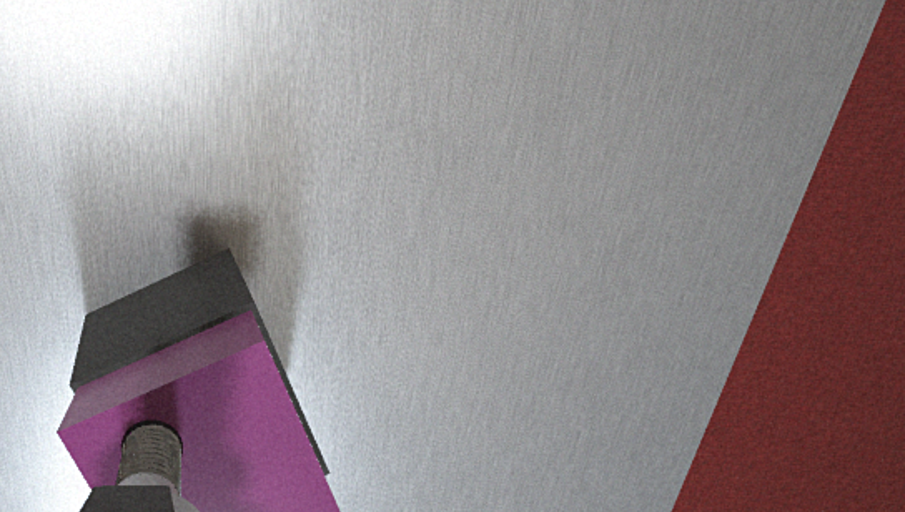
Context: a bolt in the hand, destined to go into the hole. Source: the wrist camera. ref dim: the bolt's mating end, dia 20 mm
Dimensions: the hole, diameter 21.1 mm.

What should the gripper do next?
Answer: It's lined up and straight, so guide it straight in.
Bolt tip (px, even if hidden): (152, 450)
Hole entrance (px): (152, 448)
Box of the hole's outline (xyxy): [120, 419, 183, 475]
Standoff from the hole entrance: 1.2 mm
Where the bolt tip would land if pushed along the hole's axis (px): (152, 448)
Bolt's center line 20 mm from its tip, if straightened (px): (149, 480)
